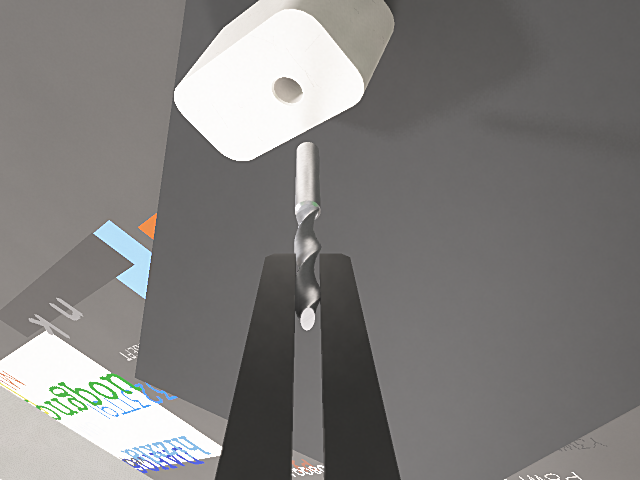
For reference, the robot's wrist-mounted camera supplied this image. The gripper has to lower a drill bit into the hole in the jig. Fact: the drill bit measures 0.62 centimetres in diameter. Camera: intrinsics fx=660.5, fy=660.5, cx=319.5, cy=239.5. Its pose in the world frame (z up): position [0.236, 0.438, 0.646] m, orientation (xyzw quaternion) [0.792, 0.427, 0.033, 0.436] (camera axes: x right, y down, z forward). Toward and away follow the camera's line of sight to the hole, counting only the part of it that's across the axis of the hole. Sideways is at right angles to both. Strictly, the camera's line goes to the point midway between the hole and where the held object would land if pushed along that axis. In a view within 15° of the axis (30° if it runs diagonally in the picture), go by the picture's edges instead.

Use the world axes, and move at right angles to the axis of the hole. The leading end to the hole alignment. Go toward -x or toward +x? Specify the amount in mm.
-x, 16.3 mm
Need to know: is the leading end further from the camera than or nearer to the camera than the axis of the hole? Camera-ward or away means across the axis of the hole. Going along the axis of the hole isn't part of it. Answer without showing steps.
further
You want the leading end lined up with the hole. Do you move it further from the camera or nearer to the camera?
nearer
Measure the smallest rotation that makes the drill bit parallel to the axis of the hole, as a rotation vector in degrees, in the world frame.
[23, -4, 0]
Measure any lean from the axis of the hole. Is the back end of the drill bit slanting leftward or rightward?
It slants rightward.
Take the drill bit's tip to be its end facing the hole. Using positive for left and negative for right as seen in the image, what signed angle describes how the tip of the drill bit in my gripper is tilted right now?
12°
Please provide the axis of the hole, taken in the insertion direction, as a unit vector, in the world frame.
[0.00, 0.00, -1.00]
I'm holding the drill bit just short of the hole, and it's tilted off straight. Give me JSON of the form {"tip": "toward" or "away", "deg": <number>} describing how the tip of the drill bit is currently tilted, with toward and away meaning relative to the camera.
{"tip": "away", "deg": 19}
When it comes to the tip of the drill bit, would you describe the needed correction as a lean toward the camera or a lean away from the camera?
Toward
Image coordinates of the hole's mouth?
(287, 91)
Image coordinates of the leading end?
(307, 150)
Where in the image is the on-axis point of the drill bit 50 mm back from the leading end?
(307, 266)
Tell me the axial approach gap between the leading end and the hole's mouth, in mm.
3.1 mm
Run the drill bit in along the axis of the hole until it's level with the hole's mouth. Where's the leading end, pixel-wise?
(311, 143)
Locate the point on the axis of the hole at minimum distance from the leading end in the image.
(283, 98)
